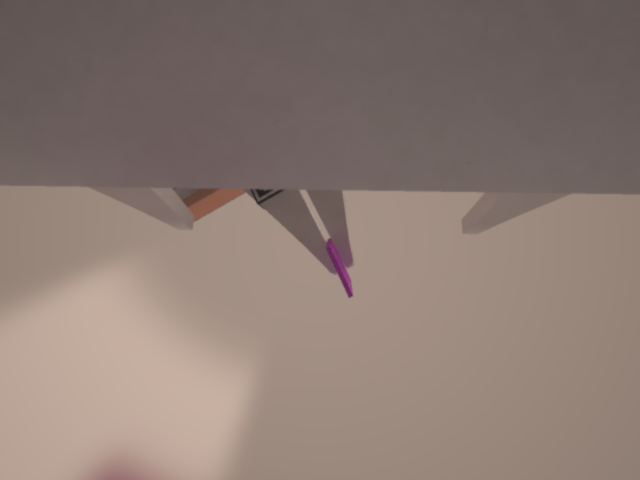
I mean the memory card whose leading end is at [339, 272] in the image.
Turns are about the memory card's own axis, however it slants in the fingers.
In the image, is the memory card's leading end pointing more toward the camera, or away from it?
Toward
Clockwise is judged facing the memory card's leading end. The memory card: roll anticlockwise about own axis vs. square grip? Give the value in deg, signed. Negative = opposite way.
-4
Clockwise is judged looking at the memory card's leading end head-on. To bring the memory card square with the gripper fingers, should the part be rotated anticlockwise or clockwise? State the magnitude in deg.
Anticlockwise, 4°
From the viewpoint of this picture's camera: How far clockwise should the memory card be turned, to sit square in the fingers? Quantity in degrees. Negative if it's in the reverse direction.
-4
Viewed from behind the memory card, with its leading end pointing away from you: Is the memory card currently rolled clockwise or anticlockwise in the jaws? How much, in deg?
Anticlockwise, 4°
